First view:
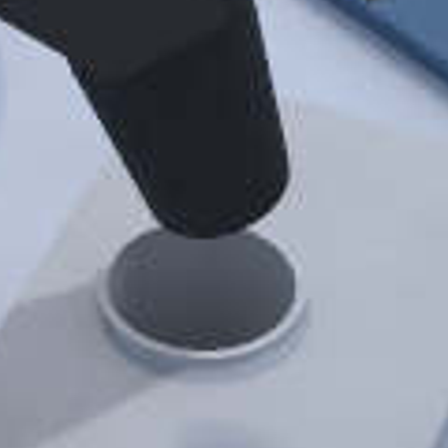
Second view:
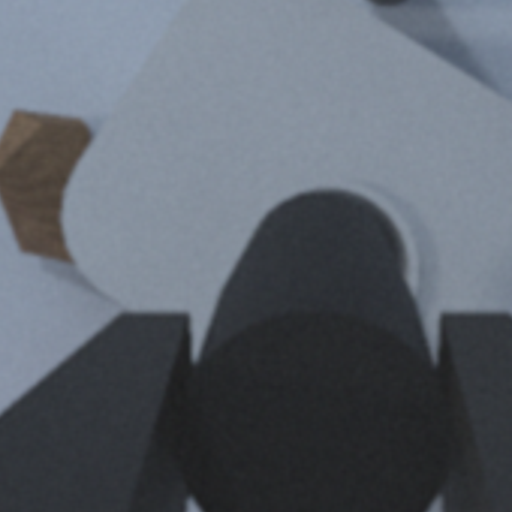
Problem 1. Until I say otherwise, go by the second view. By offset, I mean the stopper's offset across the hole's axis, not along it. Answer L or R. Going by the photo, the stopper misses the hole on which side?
L
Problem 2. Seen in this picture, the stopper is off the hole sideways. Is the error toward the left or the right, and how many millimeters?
Toward the left, 1 mm
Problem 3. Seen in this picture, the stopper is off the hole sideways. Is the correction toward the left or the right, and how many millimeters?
Toward the right, 1 mm
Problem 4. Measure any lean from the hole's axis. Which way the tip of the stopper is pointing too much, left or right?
It points too much to the left.
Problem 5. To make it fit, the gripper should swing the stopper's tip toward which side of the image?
Right
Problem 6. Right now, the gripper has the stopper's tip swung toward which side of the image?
Left
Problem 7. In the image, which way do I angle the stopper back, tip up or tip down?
Tip down
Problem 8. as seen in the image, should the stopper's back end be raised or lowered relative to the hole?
it should be raised.
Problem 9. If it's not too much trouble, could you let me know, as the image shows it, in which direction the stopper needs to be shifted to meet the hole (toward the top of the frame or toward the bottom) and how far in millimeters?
Toward the bottom of the frame, 2 mm
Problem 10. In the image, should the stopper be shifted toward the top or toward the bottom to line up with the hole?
Toward the bottom
